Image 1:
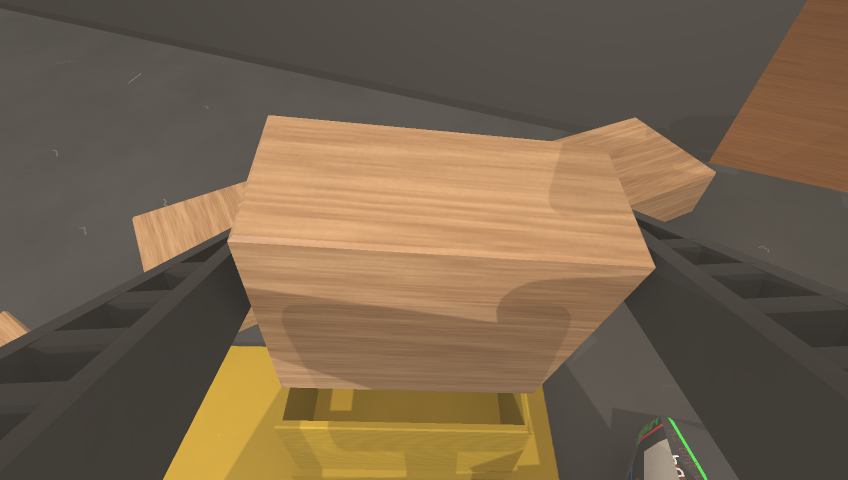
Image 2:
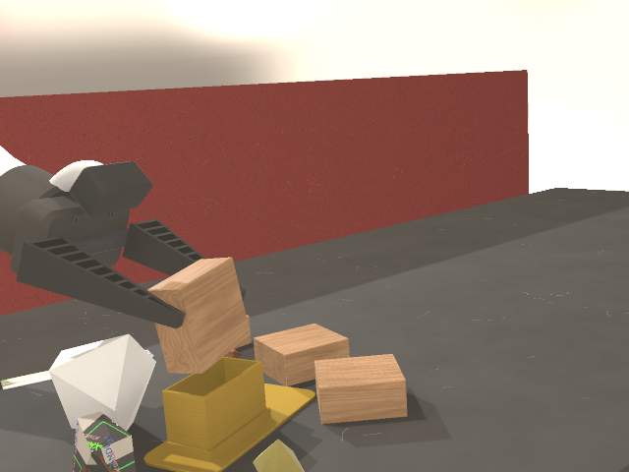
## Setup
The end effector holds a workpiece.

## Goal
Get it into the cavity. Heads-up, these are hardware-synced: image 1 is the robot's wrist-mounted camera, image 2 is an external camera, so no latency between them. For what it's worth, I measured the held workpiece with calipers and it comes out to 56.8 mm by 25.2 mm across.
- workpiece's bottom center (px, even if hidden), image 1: [411, 339]
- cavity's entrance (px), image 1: [406, 369]
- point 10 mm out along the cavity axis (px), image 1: [405, 350]
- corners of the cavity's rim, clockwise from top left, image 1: [305, 322], [510, 326], [525, 424], [282, 420]
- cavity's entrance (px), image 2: [214, 375]
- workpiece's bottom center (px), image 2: [211, 353]
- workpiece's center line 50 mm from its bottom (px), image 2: [192, 278]
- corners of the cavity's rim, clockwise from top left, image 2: [166, 389], [223, 357], [258, 362], [203, 395]
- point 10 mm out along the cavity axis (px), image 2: [212, 360]
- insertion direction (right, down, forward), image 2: [0.07, 0.98, 0.18]
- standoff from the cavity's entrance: 14.9 mm
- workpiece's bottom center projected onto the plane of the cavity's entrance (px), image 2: [213, 376]
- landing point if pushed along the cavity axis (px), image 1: [411, 368]
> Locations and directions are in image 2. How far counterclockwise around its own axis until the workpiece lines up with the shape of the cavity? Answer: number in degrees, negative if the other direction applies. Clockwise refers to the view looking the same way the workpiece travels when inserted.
-2.1
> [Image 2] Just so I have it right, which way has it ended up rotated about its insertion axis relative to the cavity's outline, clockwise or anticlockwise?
Anticlockwise
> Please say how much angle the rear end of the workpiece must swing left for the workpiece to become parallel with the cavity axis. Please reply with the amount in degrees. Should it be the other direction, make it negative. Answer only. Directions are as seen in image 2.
-8.0
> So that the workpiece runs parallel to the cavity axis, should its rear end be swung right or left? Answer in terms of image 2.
right
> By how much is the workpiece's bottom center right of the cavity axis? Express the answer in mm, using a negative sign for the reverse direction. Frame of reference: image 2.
-0.6
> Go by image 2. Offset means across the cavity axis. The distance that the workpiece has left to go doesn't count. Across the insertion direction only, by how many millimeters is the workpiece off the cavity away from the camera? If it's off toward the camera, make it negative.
-1.3 mm
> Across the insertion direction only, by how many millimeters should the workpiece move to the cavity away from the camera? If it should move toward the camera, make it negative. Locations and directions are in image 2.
+1.3 mm
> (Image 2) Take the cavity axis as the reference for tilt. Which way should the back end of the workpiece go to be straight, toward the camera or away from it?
Away from the camera, by 1.7°.
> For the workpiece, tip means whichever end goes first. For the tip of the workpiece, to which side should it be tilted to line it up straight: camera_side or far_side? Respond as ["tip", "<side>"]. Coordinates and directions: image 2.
["tip", "camera_side"]
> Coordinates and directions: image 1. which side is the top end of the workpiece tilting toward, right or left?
right
